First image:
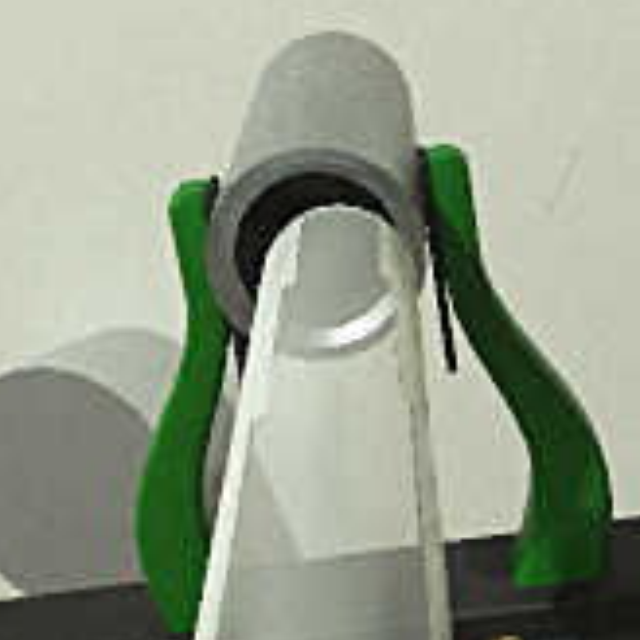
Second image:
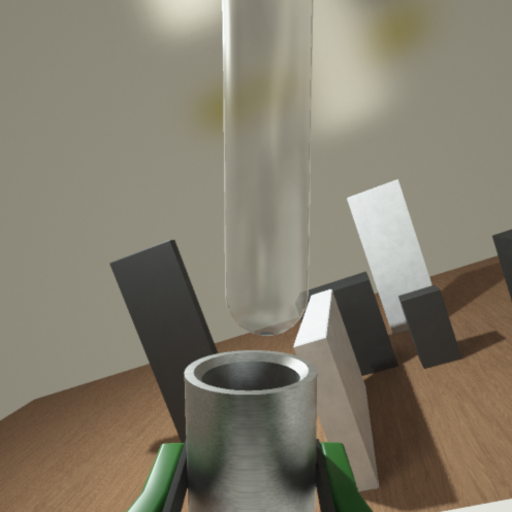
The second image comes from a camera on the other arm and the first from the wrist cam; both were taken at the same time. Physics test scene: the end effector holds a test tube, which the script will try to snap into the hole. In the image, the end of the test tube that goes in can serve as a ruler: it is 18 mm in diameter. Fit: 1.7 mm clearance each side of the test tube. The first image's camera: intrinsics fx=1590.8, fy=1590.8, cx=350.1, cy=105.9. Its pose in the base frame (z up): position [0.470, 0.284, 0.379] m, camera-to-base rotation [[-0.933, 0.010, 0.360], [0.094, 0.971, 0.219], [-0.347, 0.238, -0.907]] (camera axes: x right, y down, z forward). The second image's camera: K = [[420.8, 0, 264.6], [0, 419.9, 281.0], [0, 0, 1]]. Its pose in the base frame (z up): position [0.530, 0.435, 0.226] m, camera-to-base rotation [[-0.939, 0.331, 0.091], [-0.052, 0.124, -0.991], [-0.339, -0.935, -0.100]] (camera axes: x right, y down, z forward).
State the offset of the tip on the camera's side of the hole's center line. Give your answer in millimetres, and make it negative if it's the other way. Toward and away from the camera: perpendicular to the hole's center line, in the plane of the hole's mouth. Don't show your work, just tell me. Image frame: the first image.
2.4
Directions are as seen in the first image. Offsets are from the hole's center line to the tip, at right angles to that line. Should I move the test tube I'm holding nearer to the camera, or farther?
I should move it farther.
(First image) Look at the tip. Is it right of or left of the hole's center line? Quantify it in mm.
2.9 mm right
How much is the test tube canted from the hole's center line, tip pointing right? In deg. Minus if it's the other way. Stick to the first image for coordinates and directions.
0
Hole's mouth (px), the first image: [316, 255]
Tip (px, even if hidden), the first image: [339, 258]
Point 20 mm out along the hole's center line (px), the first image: [310, 309]
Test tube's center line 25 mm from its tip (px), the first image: [336, 331]
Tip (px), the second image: [266, 333]
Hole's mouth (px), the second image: [251, 369]
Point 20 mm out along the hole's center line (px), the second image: [250, 278]
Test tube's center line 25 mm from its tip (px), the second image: [267, 218]
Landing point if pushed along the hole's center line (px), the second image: [266, 366]
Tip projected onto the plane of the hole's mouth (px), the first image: [340, 240]
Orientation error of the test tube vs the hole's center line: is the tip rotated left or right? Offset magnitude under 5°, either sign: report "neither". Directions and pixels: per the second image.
neither
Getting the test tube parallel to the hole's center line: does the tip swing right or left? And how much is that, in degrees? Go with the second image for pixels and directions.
0°
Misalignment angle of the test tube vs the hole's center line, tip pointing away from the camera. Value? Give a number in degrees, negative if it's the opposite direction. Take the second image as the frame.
0
